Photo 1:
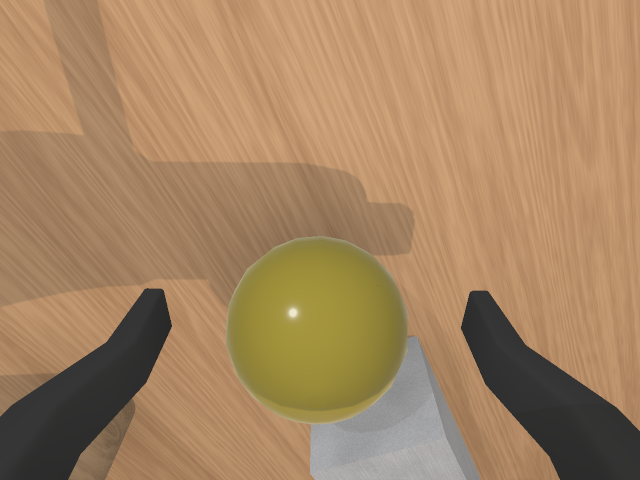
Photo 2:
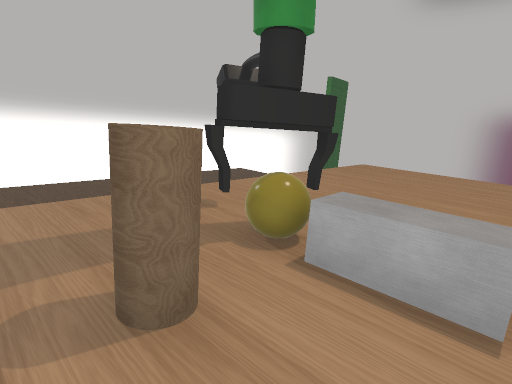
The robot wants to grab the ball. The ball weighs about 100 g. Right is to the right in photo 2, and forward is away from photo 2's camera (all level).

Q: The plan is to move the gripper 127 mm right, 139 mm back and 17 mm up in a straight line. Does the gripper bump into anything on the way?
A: No
